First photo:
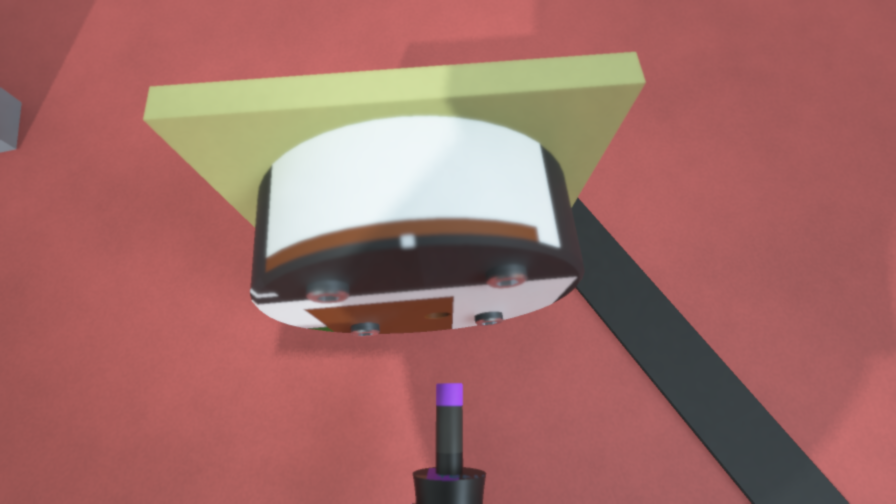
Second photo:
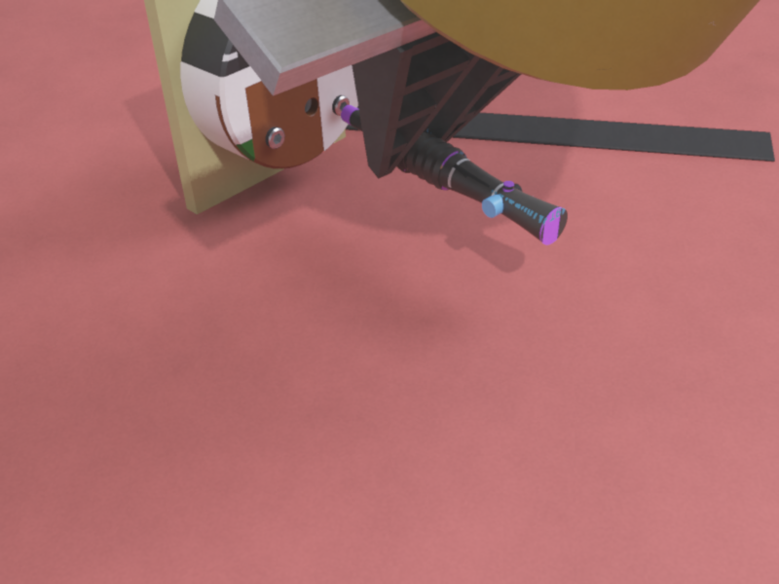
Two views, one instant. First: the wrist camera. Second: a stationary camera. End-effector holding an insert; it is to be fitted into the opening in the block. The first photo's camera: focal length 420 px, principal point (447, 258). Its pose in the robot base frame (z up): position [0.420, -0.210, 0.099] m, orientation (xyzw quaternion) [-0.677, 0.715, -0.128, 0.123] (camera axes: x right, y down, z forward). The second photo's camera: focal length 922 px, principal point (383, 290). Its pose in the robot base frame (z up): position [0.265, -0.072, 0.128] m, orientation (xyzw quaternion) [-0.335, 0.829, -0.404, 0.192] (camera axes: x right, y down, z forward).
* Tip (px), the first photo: (449, 383)
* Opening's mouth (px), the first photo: (437, 315)
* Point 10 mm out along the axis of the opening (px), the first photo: (442, 372)
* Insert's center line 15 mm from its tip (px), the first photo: (449, 483)
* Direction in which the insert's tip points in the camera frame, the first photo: [0.00, -0.95, 0.30]
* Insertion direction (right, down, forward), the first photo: [-0.09, -0.93, 0.35]
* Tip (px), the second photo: (347, 113)
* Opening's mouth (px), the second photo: (311, 106)
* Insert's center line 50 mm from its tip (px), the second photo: (494, 193)
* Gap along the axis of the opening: 12.0 mm
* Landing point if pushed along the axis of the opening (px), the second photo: (314, 100)
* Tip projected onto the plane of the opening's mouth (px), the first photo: (443, 313)
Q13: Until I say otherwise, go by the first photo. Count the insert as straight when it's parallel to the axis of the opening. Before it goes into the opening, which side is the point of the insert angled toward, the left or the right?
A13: It's angled toward the right.
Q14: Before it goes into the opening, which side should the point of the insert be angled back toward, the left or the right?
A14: It should be angled back toward the left.
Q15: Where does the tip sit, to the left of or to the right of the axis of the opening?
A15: Right
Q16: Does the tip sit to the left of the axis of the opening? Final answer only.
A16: No
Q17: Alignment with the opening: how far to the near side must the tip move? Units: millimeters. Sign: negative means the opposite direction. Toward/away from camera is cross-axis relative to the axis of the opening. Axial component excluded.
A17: -1.5
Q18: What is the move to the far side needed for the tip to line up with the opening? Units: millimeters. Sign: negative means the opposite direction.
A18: 1.5
